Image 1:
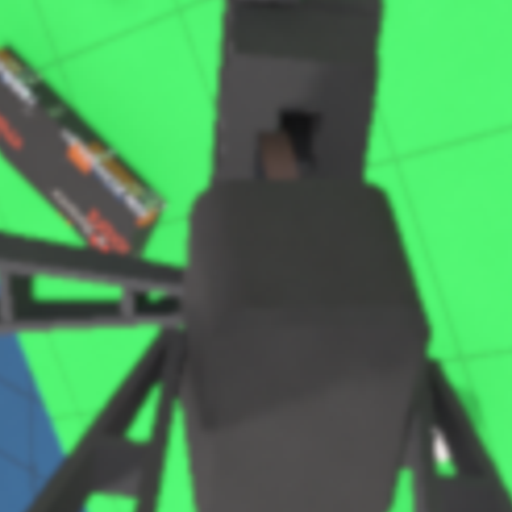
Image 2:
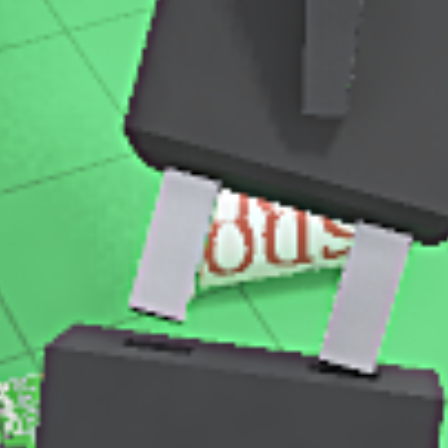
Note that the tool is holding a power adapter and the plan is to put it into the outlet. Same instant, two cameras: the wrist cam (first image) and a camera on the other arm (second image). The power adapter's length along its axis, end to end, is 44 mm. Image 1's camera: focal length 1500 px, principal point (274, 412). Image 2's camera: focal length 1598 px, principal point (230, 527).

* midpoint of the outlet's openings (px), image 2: (249, 358)
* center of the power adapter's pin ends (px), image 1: (261, 214)
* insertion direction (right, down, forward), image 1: [0.00, -0.59, 0.81]
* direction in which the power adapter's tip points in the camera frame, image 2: [-0.27, 0.96, 0.12]
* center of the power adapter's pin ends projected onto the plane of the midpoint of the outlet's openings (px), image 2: (247, 363)
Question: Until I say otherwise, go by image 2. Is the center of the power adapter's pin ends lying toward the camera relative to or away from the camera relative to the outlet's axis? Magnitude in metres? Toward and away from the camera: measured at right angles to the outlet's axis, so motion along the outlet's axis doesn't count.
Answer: toward, 0.0039 m
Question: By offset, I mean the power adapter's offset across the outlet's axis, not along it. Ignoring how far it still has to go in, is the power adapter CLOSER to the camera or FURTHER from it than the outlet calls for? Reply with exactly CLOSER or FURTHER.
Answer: CLOSER
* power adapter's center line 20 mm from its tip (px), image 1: (281, 308)
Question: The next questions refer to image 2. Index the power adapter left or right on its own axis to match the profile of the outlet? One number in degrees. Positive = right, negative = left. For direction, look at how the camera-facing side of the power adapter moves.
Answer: -1
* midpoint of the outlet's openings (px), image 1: (289, 209)
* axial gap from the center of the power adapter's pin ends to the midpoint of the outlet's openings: 0.0023 m
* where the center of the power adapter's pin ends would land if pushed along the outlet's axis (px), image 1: (261, 206)
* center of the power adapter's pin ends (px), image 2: (249, 344)
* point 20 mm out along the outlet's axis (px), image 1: (290, 283)
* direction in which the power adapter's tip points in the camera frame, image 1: [-0.14, -0.70, 0.70]
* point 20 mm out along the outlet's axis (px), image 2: (272, 184)
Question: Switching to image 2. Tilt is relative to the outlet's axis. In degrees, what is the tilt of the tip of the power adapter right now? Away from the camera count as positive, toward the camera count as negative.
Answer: -8°
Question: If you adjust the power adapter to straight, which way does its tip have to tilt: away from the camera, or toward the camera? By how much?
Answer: Away from the camera, 8 degrees
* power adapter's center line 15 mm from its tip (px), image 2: (286, 215)
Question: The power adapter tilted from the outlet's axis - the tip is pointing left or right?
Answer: left
